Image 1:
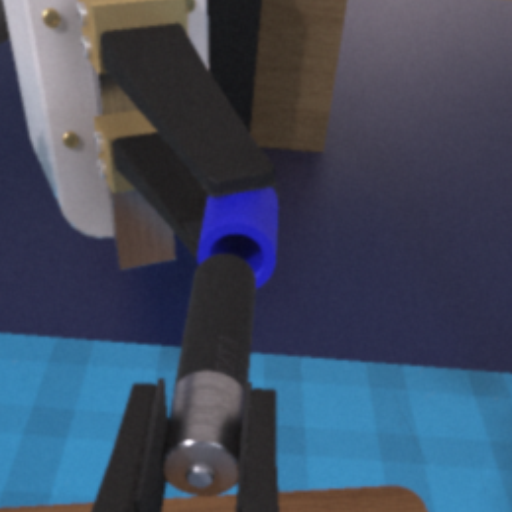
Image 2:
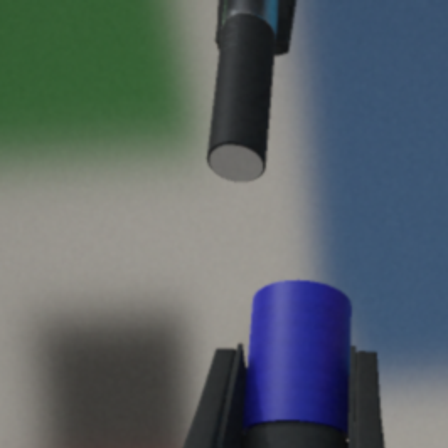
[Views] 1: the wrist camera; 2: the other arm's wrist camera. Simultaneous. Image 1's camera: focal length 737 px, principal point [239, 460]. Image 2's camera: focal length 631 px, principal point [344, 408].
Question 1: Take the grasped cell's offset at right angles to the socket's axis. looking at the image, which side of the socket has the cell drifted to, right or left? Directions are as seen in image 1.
left
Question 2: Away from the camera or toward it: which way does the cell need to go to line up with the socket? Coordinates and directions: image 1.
away
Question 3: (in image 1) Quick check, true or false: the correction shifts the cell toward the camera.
False
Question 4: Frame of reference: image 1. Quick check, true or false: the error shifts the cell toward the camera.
True
